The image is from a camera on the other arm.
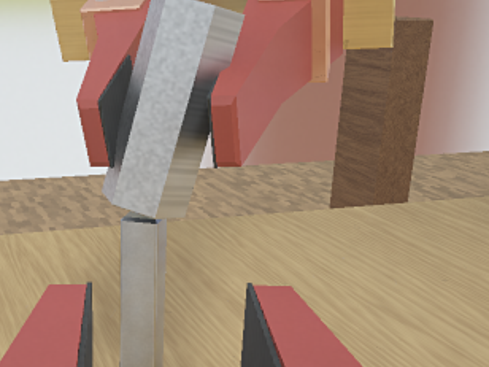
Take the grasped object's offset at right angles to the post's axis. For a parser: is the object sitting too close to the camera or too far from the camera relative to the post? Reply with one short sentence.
It is too close to the camera.
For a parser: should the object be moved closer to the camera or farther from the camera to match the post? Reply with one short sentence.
It should be moved farther from the camera.
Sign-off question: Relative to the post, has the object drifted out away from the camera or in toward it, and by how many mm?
In toward the camera, 4.9 mm
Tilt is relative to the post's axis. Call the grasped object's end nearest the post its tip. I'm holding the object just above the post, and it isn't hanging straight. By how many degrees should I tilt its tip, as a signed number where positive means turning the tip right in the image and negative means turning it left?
14°
